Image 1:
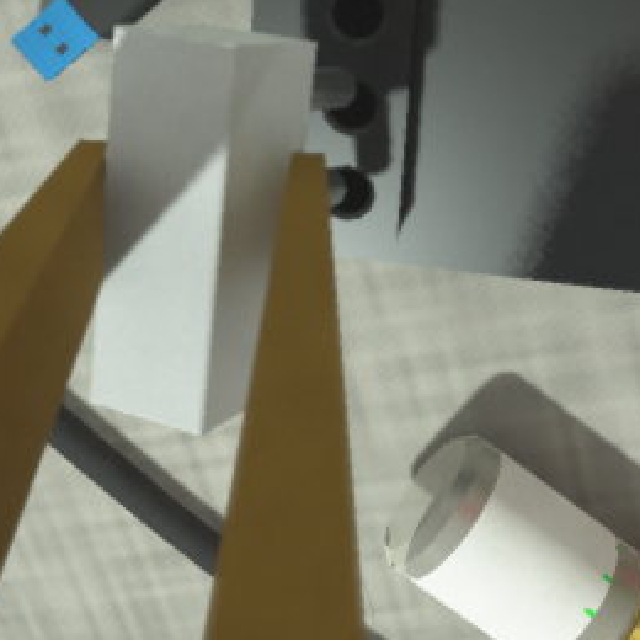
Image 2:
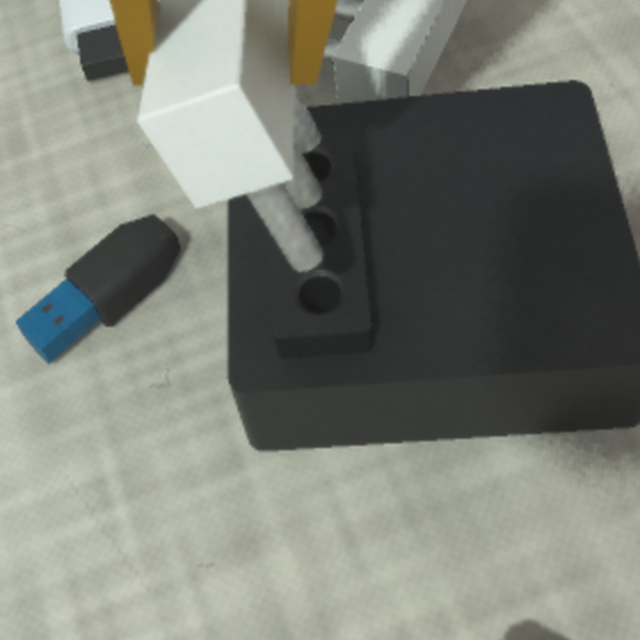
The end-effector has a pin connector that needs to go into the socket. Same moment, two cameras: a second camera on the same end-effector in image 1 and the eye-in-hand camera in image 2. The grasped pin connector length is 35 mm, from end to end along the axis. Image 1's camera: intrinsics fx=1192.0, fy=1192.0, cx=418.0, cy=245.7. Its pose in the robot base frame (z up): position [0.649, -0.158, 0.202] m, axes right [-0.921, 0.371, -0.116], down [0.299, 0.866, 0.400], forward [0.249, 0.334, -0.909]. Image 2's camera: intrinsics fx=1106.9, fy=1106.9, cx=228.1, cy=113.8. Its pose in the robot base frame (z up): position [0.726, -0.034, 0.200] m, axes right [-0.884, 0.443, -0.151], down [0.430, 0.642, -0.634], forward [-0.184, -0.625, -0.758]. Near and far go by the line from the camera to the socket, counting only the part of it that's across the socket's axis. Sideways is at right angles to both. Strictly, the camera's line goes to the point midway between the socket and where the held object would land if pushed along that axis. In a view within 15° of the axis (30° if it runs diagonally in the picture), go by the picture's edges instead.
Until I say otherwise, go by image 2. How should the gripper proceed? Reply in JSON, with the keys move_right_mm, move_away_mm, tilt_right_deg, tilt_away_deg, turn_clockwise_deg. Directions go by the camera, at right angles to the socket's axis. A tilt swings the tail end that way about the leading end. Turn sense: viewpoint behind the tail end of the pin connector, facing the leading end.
{"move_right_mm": 0.4, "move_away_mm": 5.2, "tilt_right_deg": 16, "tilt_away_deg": -13, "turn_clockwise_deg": 0}
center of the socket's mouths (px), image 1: [351, 107]
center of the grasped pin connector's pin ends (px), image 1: [327, 187]
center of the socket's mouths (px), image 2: [314, 225]
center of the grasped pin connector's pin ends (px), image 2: [307, 196]
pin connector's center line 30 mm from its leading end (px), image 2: [216, 40]
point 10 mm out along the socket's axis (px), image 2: [308, 188]
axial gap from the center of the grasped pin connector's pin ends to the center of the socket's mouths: 15.4 mm
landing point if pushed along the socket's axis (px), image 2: [316, 253]
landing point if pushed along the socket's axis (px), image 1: [349, 145]
